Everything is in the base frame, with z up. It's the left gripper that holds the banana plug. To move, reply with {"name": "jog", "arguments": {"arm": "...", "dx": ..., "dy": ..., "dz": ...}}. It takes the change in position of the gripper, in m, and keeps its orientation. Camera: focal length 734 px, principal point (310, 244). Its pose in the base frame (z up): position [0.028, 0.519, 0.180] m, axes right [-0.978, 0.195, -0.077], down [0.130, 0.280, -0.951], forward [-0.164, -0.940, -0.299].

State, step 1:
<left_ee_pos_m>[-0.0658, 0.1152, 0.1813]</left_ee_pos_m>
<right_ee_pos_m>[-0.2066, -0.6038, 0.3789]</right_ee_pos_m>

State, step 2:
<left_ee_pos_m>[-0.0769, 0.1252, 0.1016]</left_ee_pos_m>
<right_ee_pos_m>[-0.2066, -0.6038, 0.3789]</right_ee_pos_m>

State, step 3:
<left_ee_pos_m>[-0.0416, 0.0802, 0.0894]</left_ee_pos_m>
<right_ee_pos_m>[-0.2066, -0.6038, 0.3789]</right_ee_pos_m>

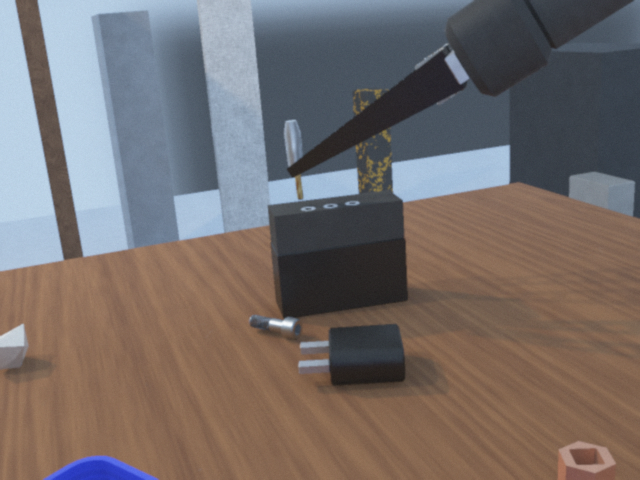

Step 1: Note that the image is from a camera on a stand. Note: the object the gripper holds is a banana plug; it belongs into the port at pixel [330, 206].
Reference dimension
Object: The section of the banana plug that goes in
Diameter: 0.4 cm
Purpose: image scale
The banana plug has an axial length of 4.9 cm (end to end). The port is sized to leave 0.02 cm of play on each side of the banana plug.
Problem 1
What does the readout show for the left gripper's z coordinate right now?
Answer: 0.0894 m

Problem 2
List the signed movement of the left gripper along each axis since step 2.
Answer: [0.0353, -0.0450, -0.0122]
